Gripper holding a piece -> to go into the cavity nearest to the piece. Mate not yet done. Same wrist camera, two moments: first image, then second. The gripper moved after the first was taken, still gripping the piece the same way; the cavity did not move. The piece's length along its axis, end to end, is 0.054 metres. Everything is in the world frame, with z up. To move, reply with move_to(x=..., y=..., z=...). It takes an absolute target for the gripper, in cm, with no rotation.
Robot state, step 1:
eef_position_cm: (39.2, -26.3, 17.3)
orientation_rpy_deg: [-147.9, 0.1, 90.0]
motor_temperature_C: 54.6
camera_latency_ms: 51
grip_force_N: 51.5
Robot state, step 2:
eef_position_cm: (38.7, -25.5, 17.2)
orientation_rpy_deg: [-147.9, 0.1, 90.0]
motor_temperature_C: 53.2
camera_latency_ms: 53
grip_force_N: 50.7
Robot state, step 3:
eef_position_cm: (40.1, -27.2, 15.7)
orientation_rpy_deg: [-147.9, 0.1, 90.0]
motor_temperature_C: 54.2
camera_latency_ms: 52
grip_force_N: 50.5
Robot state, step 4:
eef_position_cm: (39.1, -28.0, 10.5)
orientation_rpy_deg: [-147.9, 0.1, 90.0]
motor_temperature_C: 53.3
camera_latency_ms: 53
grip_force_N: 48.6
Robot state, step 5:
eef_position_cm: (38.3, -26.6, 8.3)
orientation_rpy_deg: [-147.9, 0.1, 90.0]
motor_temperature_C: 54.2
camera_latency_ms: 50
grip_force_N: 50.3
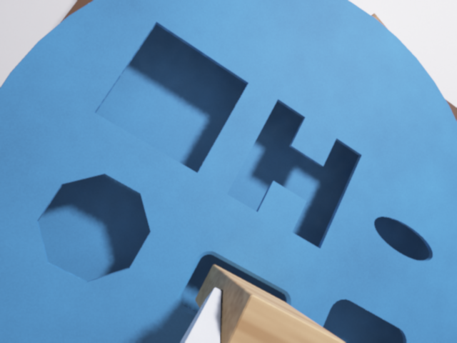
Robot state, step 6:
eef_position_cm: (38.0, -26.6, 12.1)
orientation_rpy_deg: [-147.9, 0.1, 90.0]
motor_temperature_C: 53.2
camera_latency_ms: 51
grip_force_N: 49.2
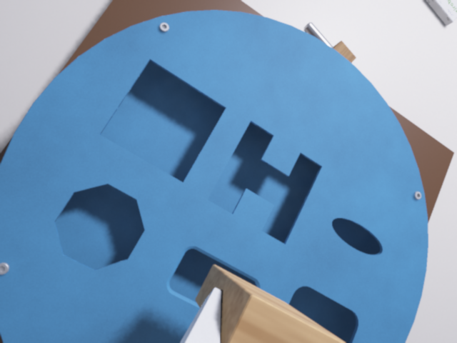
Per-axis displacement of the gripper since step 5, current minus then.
(-0.3, 0.0, 3.8)
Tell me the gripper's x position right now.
38.0 cm
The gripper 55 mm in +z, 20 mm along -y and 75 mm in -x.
move_to(x=30.5, y=-28.6, z=17.6)
